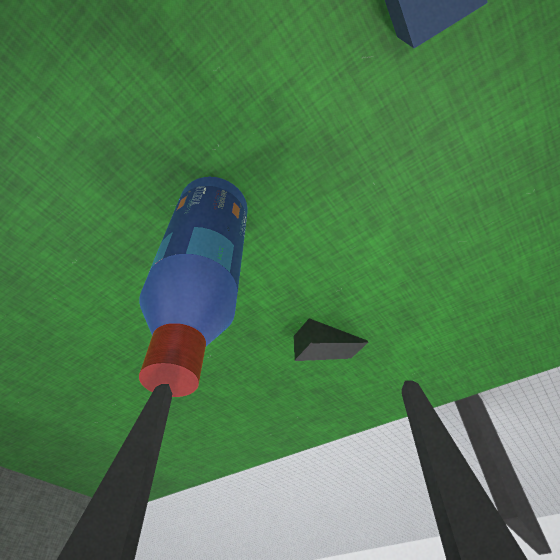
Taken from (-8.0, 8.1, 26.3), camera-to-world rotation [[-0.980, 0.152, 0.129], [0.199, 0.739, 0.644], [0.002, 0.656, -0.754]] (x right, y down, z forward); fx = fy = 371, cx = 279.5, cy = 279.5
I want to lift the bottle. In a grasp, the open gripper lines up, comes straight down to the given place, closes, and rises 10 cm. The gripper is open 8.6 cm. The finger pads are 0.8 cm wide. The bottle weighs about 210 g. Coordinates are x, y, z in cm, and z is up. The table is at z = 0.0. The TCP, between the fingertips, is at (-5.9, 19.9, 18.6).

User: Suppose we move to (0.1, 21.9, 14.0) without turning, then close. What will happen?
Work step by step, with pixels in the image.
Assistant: Open fingertips: (96, 345) and (262, 343)
Their height above the table: 14.0 cm
Way in: clear.
The fingers overlap it by 2.1 cm from their tips.
Width at the pads: 2.7 cm
Once gripped, the pads press on it head-on.
Weight: about 210 g
Center of mass: (200, 260), 0.1 cm horizontally from the middle of where it's gripped
The pads can hold that.
Answer: It's held firmly, and lifts cleanly.

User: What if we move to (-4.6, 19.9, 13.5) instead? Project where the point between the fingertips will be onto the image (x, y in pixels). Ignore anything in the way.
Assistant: (259, 297)

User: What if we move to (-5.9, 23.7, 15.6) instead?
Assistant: (299, 375)
